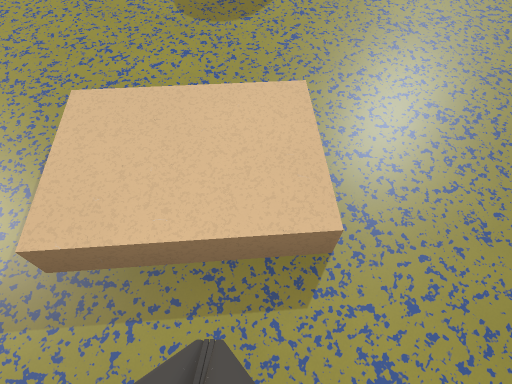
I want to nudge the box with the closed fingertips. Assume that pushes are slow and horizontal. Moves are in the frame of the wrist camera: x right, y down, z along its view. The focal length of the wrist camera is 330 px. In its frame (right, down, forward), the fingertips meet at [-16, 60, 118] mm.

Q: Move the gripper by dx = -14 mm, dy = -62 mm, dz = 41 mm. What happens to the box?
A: It slides along with almost no turn.

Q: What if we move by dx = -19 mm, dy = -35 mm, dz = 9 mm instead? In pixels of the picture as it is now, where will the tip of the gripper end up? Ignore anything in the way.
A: [164, 258]

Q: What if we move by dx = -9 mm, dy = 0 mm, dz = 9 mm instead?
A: [190, 349]
